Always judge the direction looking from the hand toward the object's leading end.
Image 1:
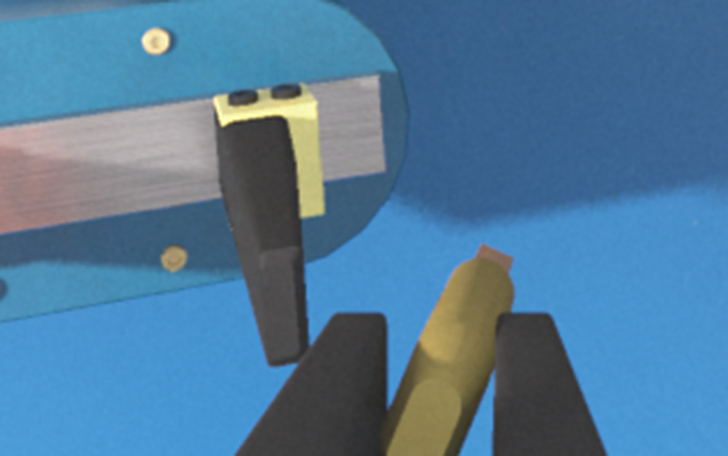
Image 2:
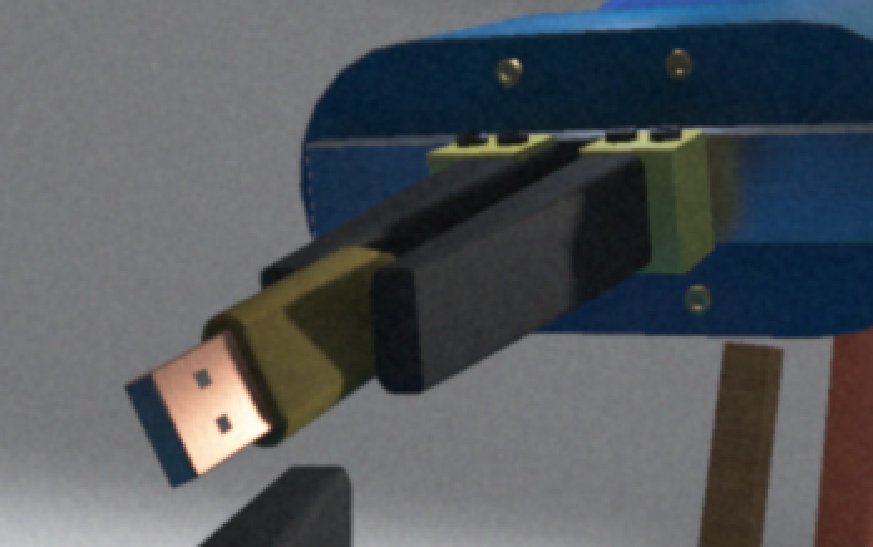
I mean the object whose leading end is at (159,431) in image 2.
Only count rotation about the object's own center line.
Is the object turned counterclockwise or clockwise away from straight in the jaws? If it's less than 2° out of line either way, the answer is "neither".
Clockwise
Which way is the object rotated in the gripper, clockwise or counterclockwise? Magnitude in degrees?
23° clockwise
